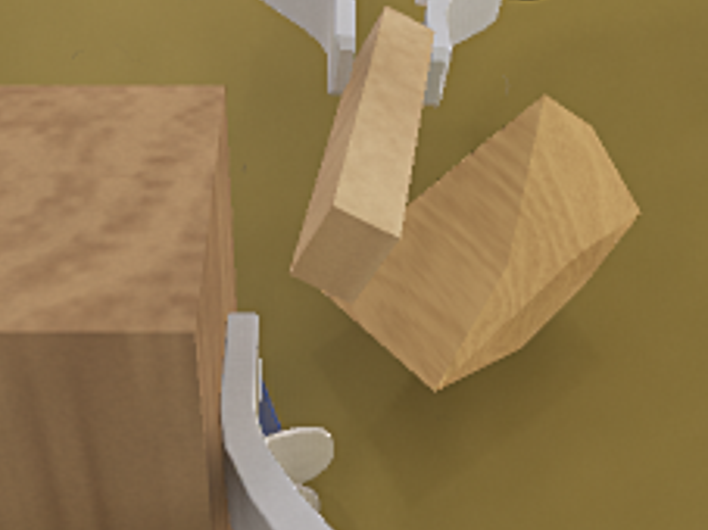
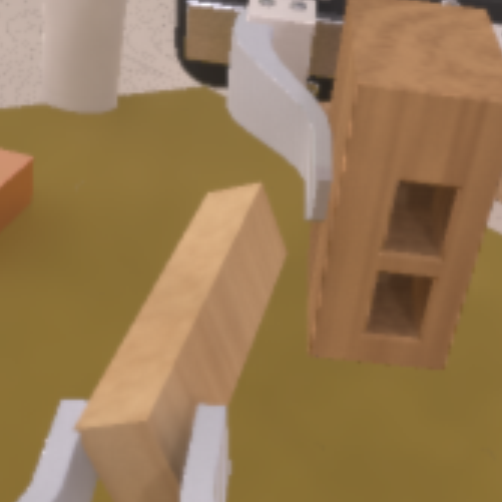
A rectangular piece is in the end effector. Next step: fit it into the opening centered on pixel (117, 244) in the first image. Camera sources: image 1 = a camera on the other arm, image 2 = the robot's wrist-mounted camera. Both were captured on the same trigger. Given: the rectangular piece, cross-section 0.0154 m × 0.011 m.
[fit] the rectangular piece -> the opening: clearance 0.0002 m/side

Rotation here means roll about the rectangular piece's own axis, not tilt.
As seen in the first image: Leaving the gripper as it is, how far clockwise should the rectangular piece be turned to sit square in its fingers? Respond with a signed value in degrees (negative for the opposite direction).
-18
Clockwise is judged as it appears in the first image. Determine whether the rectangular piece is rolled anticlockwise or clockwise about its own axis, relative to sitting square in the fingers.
clockwise
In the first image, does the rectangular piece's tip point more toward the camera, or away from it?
toward
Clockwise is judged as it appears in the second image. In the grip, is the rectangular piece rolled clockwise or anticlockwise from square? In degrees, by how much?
18 degrees anticlockwise
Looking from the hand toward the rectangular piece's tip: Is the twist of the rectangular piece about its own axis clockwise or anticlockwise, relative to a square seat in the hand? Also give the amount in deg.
18 degrees anticlockwise
